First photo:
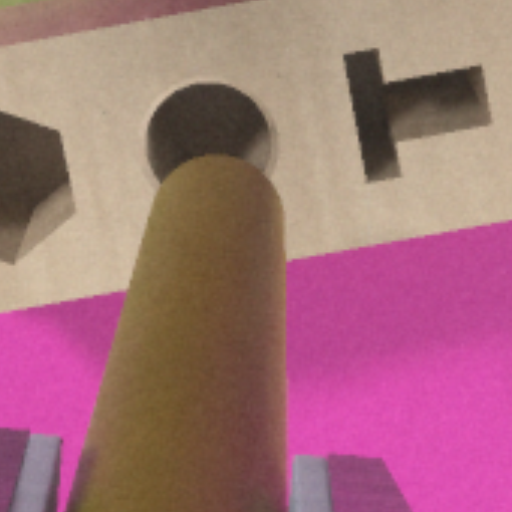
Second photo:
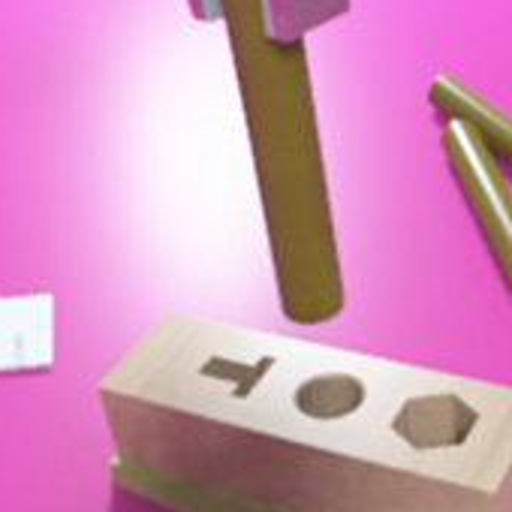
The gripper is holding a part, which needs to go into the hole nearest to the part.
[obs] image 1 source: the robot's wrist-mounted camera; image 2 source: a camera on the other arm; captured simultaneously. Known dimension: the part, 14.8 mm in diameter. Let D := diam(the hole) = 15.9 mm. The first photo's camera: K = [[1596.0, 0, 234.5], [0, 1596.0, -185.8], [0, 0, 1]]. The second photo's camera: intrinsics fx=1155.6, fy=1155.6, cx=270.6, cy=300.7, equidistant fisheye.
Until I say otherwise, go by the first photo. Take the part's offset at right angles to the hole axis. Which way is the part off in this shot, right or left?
It's off to the right.
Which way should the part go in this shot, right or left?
It should go left.
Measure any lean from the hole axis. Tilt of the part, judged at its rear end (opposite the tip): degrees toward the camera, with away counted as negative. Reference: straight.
4°
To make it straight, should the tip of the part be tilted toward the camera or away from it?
The tip should be tilted 4° toward the camera.
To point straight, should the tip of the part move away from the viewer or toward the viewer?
toward
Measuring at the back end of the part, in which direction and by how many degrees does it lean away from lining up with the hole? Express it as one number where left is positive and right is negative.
+2°
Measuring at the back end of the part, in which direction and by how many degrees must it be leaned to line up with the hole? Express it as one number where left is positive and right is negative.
-2°
